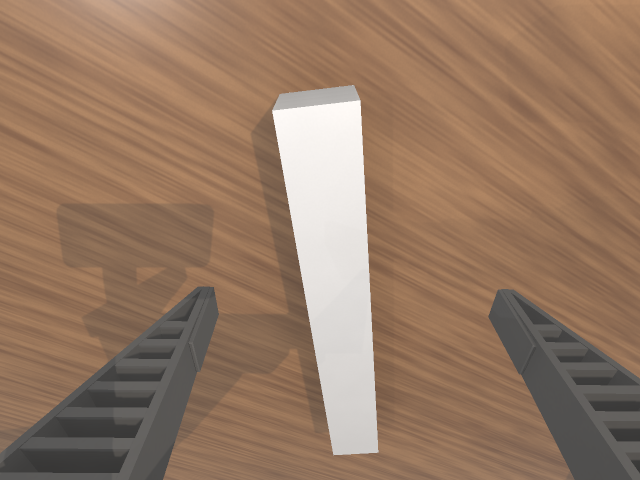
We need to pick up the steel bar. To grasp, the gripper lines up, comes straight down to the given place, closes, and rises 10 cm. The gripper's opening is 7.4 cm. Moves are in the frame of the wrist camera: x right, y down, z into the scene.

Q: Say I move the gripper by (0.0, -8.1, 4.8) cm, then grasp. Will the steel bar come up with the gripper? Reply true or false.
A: false

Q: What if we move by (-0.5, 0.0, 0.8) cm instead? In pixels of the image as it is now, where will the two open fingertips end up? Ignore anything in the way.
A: (208, 295) and (462, 298)

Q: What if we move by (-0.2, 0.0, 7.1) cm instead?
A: (255, 275) and (415, 276)

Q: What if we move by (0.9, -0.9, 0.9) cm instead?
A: (257, 263) and (509, 265)

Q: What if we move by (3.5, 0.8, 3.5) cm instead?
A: (341, 307) and (543, 309)
